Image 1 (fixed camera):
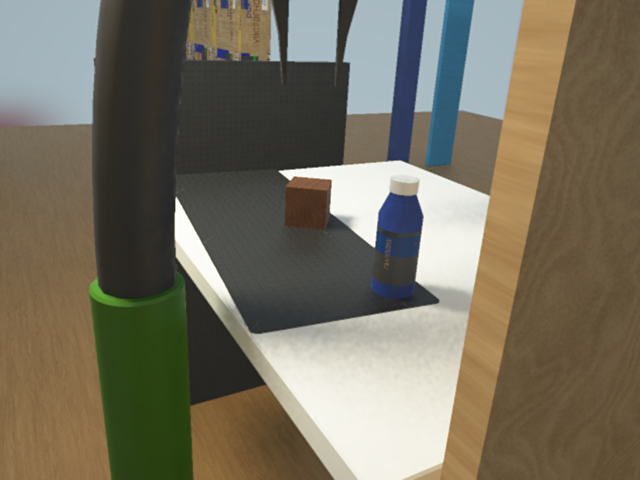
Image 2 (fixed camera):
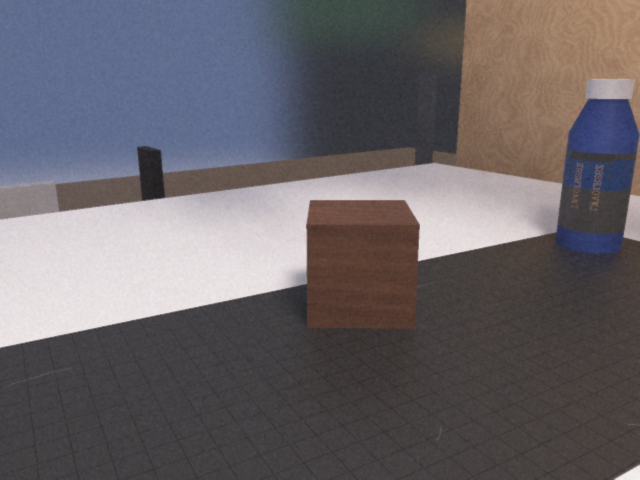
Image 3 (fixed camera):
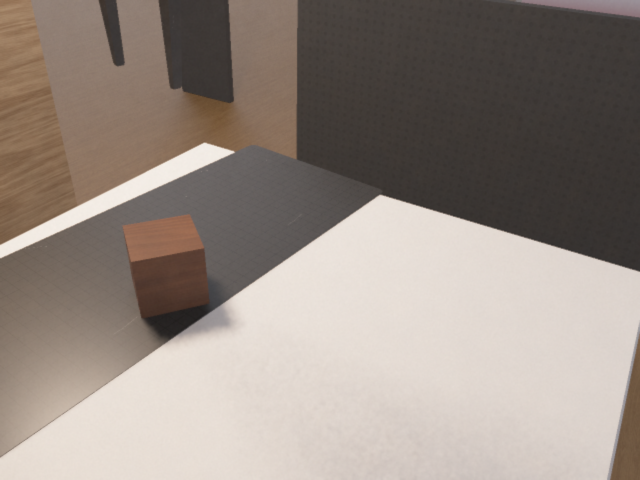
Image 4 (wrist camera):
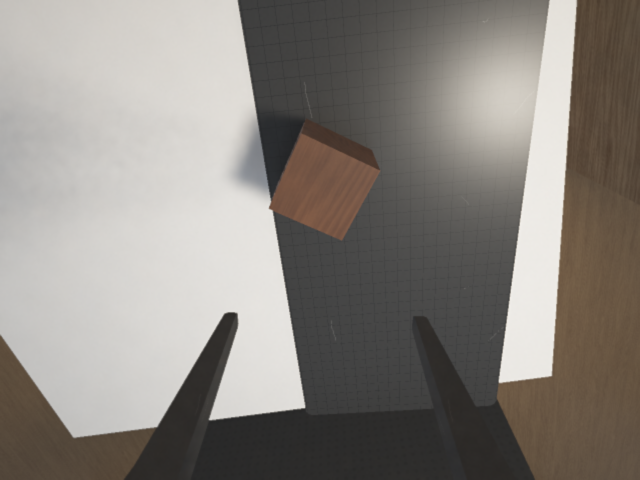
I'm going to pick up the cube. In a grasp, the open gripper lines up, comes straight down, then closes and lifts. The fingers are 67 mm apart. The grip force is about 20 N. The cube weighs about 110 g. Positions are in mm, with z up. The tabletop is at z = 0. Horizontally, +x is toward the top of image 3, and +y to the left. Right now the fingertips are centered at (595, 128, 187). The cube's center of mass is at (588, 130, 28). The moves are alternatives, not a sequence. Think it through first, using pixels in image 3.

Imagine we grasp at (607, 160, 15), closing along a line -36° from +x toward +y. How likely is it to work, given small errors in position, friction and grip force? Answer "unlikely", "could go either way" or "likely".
Open fingertips: (107, 282) and (168, 247)
Their height above the table: 15 mm
Way in: clear.
The fingers overlap it by 42 mm from their tips.
They only catch its edge, so the first finger pushes it aside.
Answer: unlikely

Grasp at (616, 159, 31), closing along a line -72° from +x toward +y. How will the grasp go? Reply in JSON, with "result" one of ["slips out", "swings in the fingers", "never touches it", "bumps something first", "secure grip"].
Open fingertips: (100, 249) and (179, 238)
Their height above the table: 31 mm
Way in: clear.
Between the pads: nothing. They close 2 mm to the side of it.
Answer: {"result": "never touches it"}

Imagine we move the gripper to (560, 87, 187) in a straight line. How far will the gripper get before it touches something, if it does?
Path of the gripper's tip: (146, 76) to (195, 94)
Height above the table: 187 mm to 187 mm
Nothing is in the way.
Answer: All the way
